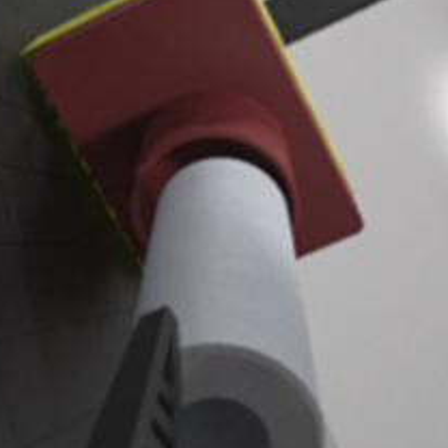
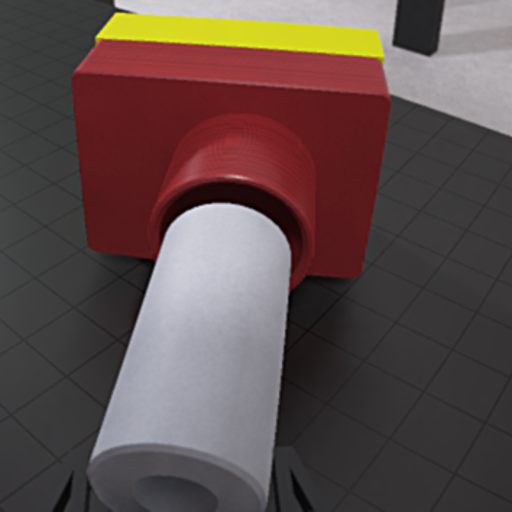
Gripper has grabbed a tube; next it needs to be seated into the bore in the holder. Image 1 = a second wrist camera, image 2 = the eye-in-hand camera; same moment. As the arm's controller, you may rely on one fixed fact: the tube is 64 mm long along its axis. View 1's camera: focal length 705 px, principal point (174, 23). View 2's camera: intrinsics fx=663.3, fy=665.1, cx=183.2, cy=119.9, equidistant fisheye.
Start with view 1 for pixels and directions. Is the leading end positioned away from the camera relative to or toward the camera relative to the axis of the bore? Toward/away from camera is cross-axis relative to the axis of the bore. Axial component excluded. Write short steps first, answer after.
View 1: leading end at (221, 220), bore at (212, 211)
View 2: leading end at (226, 256), bore at (229, 247)
Let g be the gap along the axis, d the offset away from view 1's camera, and s the offset to the right in view 1
s ≈ 2.3 mm
In view 1 it looks 1.9 mm out along the axis: 0.45 g + 0.89 d - 0.01 s = 1.9
In view 2 it looks 2.3 mm out along the axis: 0.63 g + 0.29 d - 0.72 s = 2.3
Solving: g = 6.9 mm, d = -1.3 mm
=> toward
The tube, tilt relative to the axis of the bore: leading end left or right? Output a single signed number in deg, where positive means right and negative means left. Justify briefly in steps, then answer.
Leading end at (221, 220)
50 mm back along its center line: (219, 371)
If it were straight, that would be at (219, 371)
The difference has a component of 0.1 px left
At about 6.26 px/mm, that's 0.1 / 6.26 = 0.0 mm
Its back end leans asin(0.0 / 50) = 0° that way
=> 0
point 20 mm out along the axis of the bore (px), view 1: (210, 255)
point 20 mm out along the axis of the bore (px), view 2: (218, 303)
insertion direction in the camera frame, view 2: [0.18, -0.46, 0.87]
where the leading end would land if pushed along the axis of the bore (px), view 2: (229, 238)
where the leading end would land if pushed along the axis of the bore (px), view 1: (221, 206)
